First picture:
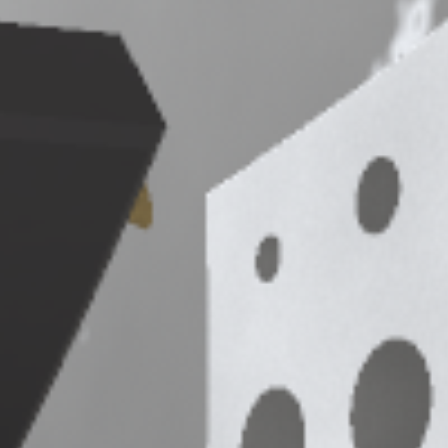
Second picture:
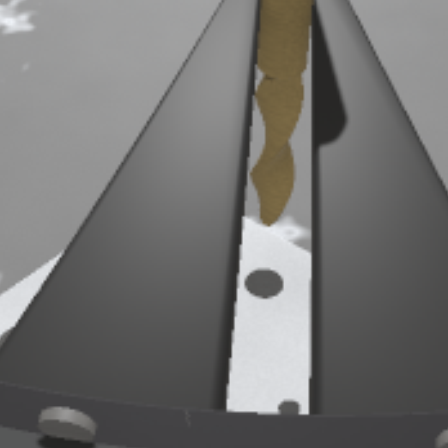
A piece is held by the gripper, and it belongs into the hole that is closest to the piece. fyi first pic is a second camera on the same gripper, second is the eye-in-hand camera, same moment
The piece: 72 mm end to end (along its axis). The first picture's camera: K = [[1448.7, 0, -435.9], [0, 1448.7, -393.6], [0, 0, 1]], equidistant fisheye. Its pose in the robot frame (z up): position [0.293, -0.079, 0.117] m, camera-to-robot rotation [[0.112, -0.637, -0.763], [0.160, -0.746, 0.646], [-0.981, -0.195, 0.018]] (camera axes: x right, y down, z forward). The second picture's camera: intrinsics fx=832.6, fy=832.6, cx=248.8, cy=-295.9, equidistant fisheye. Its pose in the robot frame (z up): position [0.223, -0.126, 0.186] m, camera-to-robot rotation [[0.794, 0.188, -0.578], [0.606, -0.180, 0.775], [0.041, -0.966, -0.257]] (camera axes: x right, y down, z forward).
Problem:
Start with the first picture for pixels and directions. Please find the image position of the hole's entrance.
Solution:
[377, 195]
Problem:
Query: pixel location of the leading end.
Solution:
[139, 199]
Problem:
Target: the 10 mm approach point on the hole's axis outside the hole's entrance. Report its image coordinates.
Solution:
[305, 190]
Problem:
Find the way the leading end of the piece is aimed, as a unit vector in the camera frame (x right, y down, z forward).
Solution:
[0.98, 0.19, -0.02]
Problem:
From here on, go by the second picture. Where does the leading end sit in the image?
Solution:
[269, 210]
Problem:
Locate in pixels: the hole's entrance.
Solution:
[264, 283]
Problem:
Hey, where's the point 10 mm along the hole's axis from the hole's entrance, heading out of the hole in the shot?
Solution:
[266, 258]
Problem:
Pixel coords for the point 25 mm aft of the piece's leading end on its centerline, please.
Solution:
[276, 126]
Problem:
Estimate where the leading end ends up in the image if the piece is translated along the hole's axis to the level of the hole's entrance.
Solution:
[261, 294]
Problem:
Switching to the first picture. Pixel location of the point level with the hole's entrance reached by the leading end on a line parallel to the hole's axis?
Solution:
[387, 217]
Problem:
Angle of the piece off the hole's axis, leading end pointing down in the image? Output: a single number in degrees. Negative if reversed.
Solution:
0
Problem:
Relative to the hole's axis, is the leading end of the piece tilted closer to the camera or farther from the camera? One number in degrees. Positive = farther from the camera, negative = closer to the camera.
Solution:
0
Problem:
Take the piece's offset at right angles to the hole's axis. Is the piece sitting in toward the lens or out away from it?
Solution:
in
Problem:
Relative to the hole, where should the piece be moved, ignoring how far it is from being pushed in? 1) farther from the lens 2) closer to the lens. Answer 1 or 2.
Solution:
1
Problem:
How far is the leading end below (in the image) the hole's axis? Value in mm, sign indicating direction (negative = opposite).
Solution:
2.4
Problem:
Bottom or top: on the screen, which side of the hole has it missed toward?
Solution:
bottom
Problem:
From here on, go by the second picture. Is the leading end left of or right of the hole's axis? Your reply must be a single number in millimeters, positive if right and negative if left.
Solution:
-0.4
